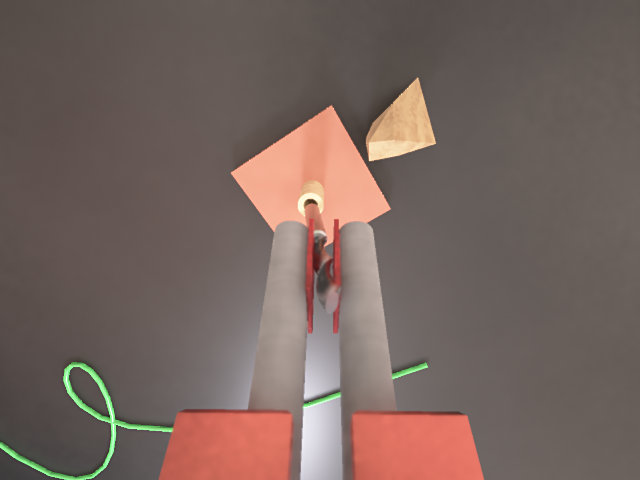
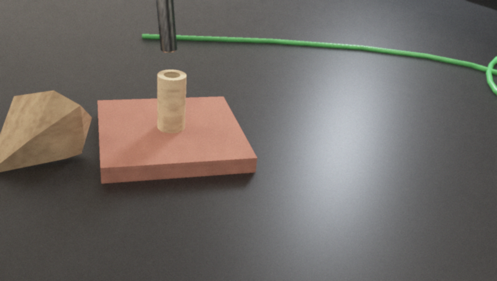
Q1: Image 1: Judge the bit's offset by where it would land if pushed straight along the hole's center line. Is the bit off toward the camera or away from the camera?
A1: toward the camera
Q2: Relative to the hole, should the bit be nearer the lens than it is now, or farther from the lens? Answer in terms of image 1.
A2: Farther
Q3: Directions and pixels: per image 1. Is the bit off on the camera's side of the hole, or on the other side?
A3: the camera's side
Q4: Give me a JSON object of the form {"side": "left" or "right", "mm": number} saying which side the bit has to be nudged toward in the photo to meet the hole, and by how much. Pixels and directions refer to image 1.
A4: {"side": "left", "mm": 1}
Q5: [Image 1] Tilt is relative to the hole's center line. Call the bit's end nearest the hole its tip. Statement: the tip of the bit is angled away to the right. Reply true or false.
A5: false
